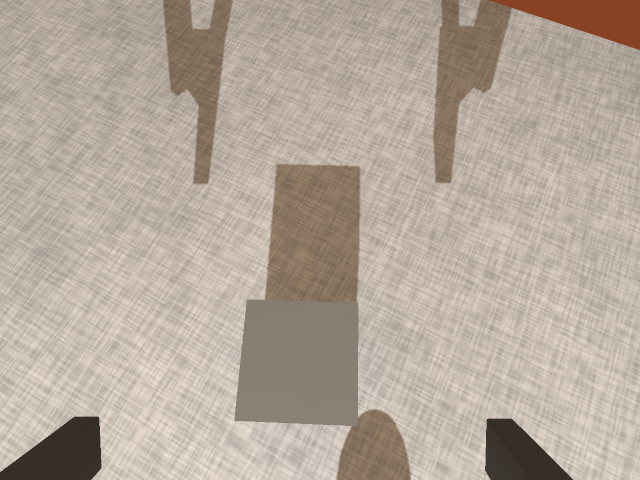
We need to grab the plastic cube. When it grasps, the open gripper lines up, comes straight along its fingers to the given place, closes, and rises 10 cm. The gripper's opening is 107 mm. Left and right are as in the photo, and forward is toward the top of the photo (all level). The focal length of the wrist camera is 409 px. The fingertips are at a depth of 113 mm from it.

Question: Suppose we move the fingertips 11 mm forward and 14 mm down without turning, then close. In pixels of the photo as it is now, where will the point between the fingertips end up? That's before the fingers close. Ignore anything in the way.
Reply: (297, 402)

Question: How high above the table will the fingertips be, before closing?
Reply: 52 mm

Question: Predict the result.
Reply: The fingers miss it, and close on air.

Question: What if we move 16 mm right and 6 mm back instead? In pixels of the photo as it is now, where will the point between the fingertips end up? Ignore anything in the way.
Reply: (350, 467)

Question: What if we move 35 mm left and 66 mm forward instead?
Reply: (190, 226)
